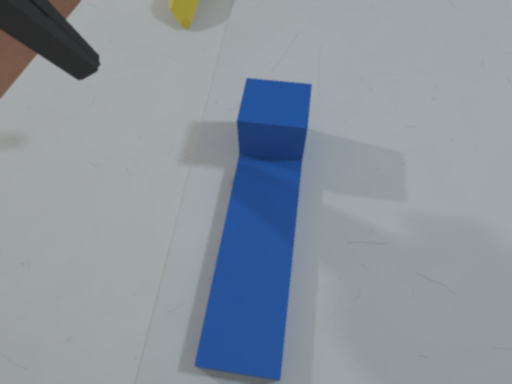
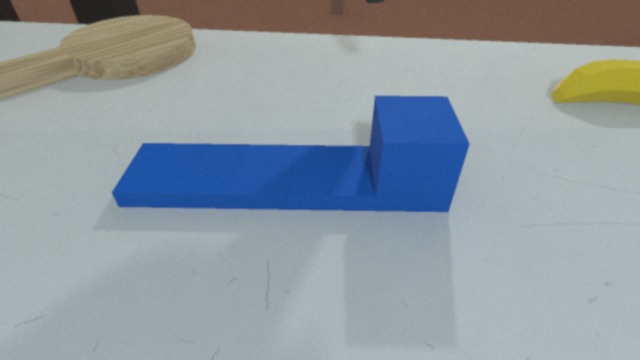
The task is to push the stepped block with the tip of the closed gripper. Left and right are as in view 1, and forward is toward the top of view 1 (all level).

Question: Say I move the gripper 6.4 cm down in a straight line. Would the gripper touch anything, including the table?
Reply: Yes.
